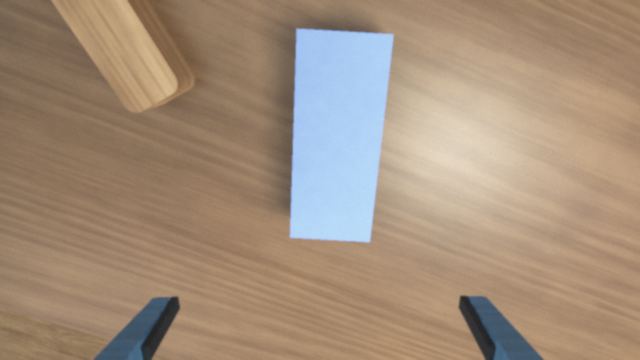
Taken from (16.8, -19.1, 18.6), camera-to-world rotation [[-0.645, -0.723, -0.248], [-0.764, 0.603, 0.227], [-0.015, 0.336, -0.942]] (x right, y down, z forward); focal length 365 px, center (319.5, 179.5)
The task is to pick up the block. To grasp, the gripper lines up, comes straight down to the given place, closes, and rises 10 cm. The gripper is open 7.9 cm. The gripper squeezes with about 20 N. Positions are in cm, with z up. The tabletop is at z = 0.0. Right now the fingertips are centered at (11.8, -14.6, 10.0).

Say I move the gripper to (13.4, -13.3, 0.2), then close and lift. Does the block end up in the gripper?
No.

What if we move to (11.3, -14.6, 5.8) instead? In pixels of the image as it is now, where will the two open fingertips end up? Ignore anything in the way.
(229, 240) and (429, 239)

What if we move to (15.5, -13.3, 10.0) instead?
(43, 239) and (338, 237)

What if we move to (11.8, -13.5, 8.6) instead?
(173, 291) and (414, 290)
